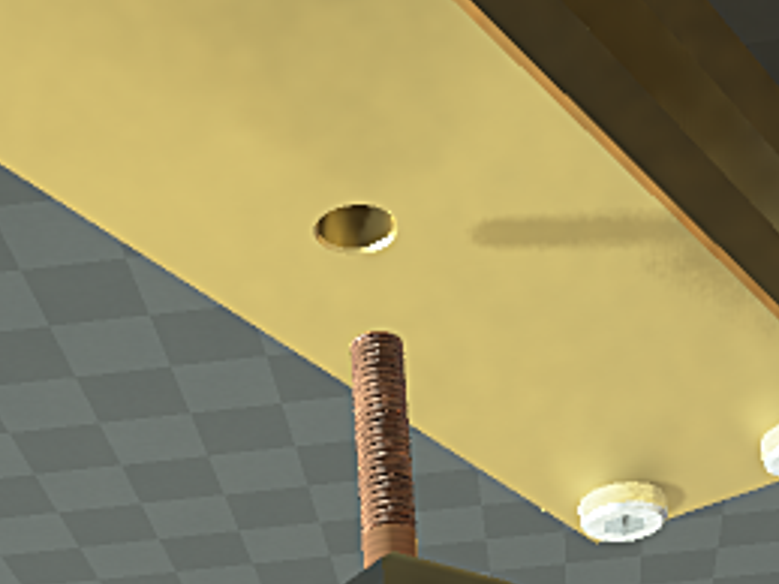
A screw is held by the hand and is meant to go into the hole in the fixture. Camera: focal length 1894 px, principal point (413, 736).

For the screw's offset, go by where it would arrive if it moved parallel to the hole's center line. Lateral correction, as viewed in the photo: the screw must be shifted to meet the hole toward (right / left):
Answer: Left
